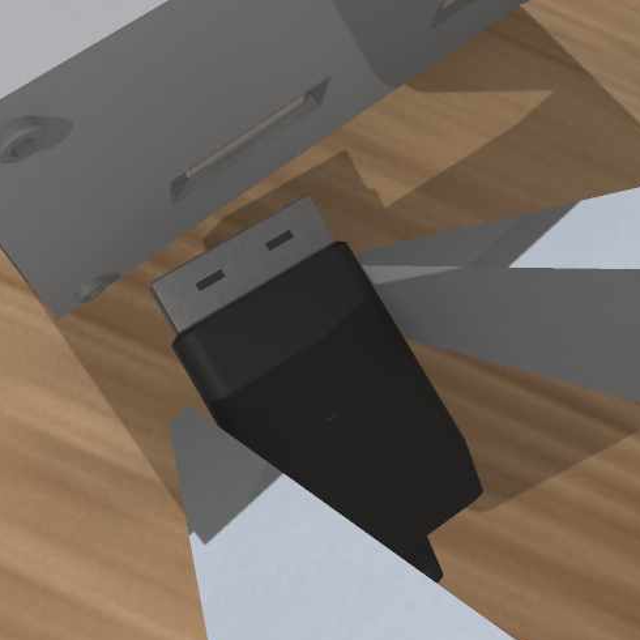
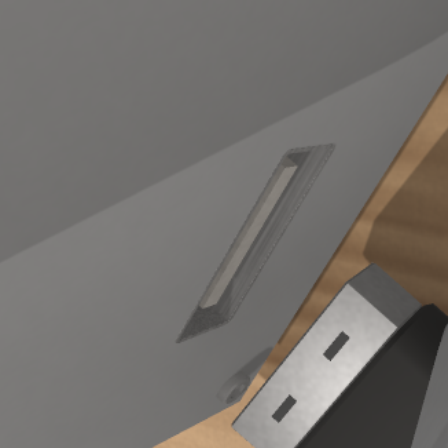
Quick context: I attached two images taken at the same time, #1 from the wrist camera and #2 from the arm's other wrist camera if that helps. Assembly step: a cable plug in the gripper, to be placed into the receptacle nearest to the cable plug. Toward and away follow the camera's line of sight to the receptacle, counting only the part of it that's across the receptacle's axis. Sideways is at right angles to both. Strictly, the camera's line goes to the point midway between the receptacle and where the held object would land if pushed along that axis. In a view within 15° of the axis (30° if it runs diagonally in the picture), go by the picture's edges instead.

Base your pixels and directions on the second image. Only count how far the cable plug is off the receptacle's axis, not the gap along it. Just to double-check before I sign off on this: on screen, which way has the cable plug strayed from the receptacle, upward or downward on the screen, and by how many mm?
Downward, 4.2 mm
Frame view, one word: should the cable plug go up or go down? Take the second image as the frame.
up
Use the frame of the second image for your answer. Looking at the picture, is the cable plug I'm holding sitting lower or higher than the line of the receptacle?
lower
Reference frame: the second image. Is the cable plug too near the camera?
No
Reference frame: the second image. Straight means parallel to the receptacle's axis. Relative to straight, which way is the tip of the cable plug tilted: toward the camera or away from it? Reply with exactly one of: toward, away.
toward
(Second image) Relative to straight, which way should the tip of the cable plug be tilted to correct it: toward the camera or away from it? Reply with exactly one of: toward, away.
away
